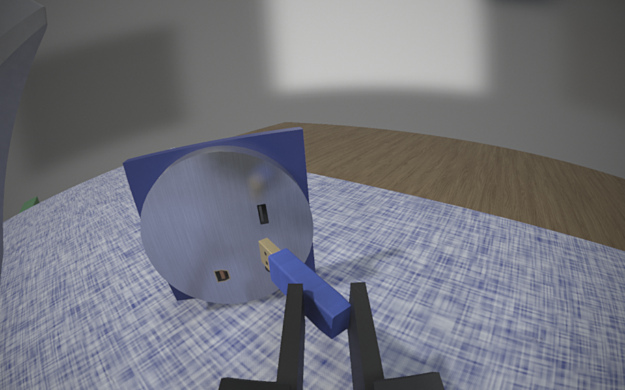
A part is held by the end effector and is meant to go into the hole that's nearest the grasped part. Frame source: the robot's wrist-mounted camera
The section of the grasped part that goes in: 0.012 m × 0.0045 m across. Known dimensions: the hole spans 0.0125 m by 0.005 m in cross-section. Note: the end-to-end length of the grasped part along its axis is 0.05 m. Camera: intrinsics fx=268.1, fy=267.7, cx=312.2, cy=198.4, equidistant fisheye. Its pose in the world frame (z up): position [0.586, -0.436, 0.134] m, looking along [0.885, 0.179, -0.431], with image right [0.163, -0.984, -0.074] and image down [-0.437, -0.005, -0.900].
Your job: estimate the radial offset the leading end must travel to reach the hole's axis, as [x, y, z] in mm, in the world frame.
[1.2, -2.6, -0.1]
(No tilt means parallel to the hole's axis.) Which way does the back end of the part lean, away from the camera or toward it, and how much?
Away from the camera, 4 degrees.
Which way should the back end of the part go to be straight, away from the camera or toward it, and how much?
Toward the camera, 4 degrees.
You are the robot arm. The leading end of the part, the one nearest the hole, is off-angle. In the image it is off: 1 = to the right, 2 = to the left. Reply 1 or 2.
2
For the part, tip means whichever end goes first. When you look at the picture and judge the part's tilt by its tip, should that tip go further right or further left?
The tip should go further right.
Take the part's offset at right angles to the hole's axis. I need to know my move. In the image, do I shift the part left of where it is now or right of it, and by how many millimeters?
Right of it, 3 mm
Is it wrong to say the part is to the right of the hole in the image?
Yes
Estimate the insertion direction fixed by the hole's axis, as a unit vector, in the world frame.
[0.91, 0.41, 0.00]
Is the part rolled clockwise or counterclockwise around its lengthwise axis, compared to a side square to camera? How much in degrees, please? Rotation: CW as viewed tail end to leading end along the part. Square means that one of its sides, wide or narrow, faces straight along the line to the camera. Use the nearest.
Clockwise, 29°
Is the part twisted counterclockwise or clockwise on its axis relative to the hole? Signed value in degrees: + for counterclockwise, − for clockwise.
-3
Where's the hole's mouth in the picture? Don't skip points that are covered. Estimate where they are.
(263, 214)
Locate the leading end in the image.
(264, 249)
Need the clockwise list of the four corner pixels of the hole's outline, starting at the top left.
(256, 205), (265, 203), (269, 223), (260, 224)
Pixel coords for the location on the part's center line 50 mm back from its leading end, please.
(341, 322)
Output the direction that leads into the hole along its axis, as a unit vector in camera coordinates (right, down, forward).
[-0.26, -0.40, 0.88]
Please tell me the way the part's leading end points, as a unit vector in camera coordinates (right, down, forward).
[-0.61, -0.35, 0.70]
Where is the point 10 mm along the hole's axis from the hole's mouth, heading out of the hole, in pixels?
(264, 223)
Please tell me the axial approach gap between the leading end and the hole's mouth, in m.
0.034 m
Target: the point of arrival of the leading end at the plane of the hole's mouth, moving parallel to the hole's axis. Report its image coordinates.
(258, 215)
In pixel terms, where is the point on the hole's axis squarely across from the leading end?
(270, 248)
